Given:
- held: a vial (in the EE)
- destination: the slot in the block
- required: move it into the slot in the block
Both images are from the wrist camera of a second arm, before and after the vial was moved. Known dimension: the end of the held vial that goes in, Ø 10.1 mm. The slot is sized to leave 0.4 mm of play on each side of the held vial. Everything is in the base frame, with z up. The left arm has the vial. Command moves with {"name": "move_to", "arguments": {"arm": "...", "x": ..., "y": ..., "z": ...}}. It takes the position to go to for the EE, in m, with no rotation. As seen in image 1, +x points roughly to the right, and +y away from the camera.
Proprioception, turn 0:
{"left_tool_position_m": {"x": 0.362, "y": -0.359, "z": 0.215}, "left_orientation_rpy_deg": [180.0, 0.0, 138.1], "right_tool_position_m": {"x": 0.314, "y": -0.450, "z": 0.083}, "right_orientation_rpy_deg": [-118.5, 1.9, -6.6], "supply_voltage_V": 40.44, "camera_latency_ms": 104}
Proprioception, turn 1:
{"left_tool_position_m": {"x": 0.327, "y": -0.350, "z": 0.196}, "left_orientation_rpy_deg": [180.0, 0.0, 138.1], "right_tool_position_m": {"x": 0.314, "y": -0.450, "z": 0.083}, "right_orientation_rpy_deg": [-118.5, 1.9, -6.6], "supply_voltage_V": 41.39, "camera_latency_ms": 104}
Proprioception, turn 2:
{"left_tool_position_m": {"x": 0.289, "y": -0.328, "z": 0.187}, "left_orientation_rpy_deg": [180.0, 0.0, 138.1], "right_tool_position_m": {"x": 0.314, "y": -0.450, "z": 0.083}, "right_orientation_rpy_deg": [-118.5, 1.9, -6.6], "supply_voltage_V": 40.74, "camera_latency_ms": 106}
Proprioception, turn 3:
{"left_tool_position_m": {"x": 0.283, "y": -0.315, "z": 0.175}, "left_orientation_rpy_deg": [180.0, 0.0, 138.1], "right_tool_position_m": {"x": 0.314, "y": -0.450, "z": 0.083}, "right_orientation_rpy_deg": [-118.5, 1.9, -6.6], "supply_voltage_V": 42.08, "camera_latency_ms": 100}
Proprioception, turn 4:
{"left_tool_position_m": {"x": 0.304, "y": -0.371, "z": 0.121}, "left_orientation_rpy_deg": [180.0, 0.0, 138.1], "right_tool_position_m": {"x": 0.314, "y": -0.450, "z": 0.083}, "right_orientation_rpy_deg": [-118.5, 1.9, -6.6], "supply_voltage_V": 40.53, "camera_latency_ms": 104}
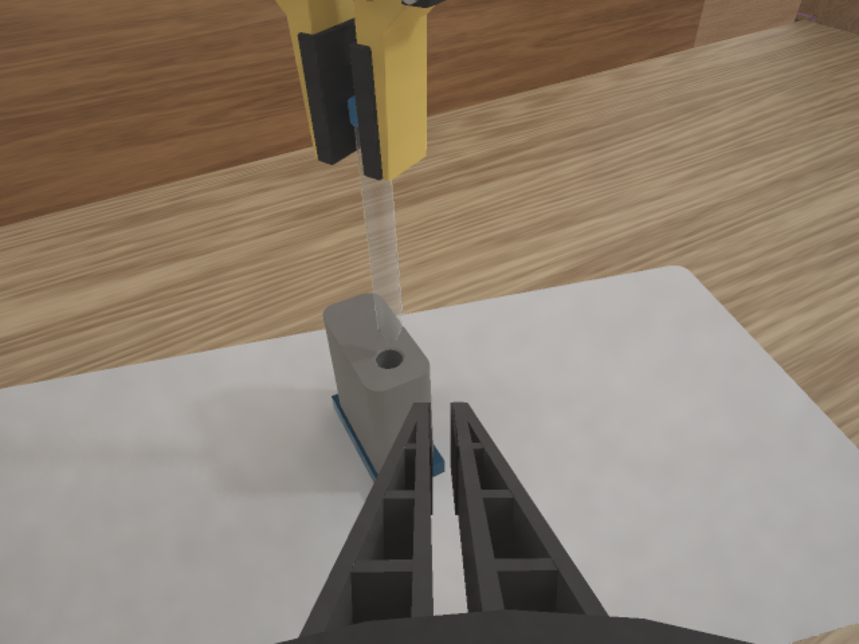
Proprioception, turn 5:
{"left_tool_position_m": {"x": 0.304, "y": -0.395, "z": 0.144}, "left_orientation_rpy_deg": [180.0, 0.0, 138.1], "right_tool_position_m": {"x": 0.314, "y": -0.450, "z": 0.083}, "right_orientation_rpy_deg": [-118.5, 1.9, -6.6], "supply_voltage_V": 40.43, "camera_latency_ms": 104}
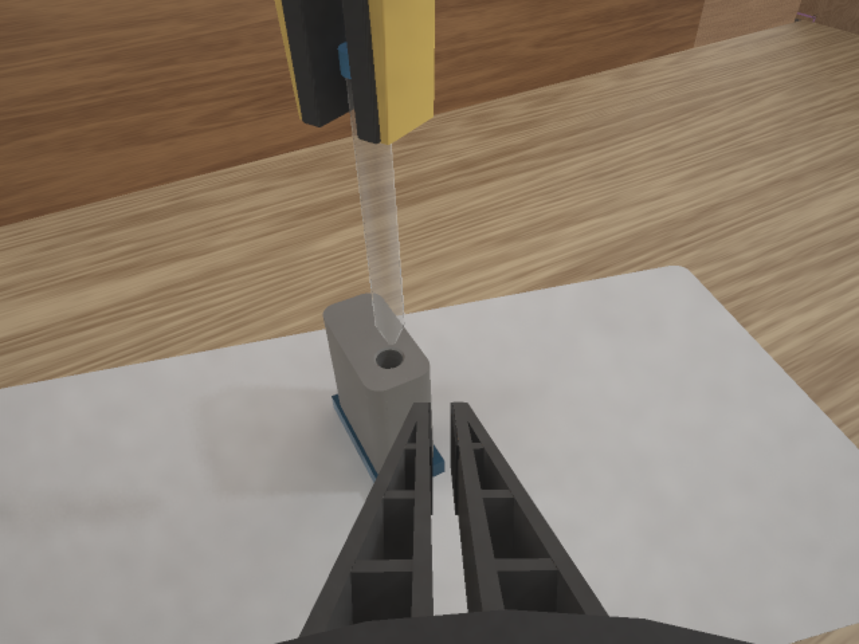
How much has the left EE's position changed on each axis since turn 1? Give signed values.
{"x": -0.023, "y": -0.045, "z": -0.052}

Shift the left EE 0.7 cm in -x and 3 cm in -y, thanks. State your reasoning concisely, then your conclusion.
Now at {"x": 0.304, "y": -0.395, "z": 0.144}
Move by {"x": -0.007, "y": -0.030, "z": 0.000}
x: 0.304 - 0.007 = 0.297
y: -0.395 - 0.030 = -0.425
z: 0.144 + 0.000 = 0.144
Answer: {"name": "move_to", "arguments": {"arm": "left", "x": 0.297, "y": -0.425, "z": 0.144}}
